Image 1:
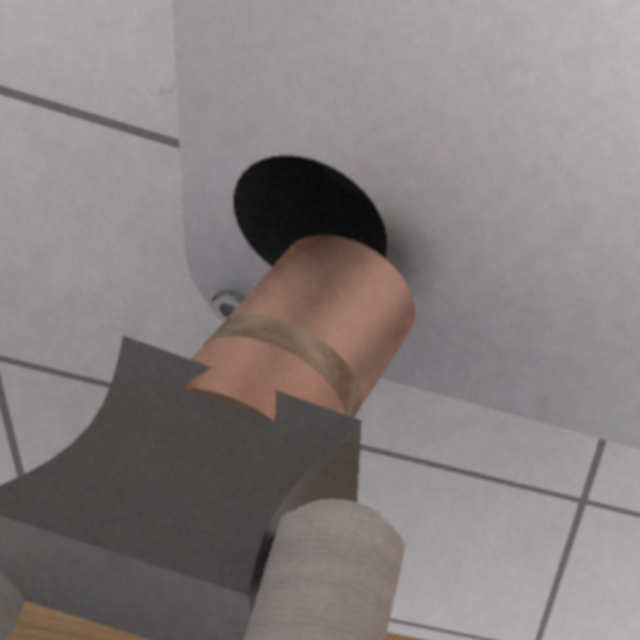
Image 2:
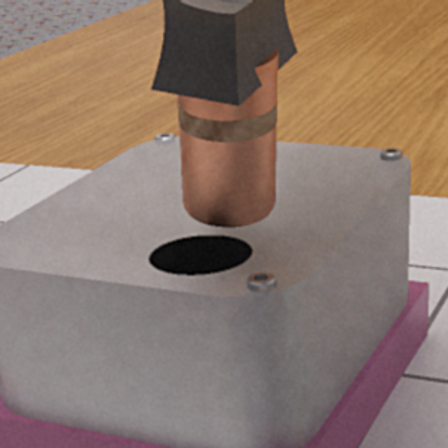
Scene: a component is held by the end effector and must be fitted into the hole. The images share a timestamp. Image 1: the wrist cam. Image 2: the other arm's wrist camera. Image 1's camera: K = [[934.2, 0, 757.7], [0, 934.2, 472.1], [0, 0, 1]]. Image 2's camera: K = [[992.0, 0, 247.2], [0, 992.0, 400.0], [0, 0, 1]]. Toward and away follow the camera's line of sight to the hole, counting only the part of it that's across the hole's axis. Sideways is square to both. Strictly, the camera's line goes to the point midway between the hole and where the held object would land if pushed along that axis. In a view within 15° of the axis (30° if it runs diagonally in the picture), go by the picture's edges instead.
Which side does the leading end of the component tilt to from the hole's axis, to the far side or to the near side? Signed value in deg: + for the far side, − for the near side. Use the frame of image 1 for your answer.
-9
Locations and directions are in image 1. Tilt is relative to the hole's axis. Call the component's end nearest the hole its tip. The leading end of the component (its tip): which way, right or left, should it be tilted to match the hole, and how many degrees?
Left, 4°
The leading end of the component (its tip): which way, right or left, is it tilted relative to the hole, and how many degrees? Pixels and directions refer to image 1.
Right, 4°
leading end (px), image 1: [352, 289]
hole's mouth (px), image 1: [311, 225]
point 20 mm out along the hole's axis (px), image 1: [243, 319]
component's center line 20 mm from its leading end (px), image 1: [265, 404]
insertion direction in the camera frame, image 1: [0.00, -0.68, 0.73]
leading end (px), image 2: [229, 205]
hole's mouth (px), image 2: [200, 254]
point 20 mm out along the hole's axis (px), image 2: [189, 136]
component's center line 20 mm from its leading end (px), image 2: [227, 91]
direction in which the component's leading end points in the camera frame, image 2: [0.00, 0.76, 0.64]
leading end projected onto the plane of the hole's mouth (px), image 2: [232, 240]
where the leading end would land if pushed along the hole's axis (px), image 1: [369, 261]
